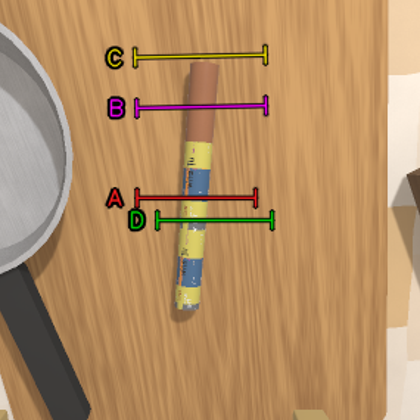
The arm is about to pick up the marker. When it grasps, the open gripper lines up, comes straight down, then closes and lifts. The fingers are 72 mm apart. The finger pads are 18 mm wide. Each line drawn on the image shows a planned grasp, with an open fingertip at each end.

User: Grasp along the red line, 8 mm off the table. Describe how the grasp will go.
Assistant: It's held firmly, and lifts cleanly.
